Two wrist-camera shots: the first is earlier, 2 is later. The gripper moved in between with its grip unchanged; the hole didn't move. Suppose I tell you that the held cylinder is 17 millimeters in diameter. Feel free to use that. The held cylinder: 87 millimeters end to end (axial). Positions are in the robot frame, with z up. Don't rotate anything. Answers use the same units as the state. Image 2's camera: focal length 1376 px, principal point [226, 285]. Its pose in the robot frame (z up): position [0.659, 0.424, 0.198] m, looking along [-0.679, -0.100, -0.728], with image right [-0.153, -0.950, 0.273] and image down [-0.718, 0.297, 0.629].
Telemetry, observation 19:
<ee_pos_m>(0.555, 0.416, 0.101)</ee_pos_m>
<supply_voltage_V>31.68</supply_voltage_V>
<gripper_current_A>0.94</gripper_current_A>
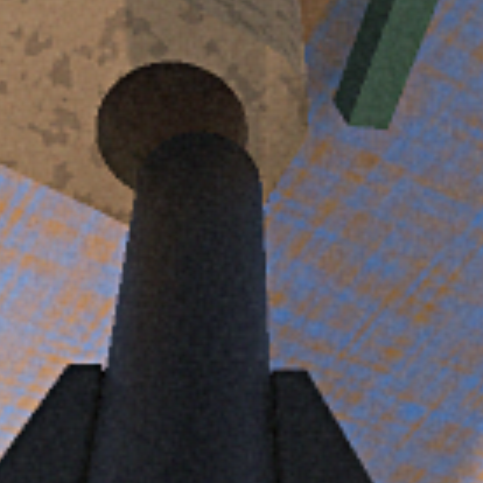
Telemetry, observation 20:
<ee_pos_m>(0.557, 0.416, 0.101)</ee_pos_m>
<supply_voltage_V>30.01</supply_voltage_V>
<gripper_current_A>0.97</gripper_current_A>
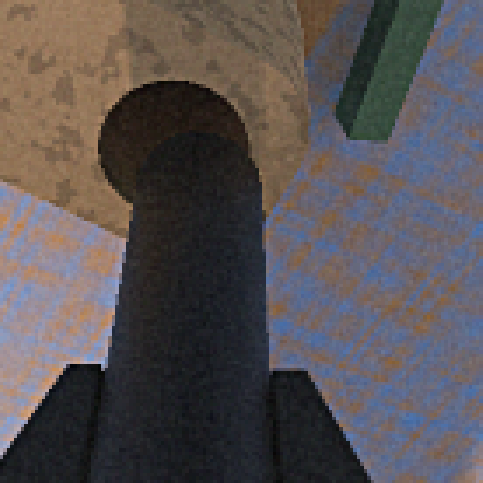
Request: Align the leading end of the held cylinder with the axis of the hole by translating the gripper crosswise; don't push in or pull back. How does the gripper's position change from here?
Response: (0.006, 0.002, -0.002)
